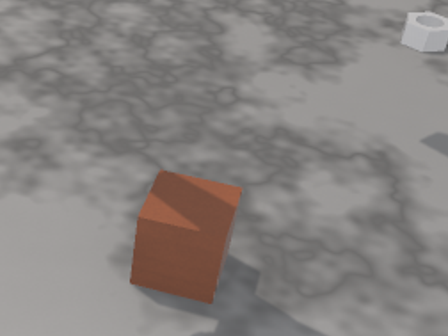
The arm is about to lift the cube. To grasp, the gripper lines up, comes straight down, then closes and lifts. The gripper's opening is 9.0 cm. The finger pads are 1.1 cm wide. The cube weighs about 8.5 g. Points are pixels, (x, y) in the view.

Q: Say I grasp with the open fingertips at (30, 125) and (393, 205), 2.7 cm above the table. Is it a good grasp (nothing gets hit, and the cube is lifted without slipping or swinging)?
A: No
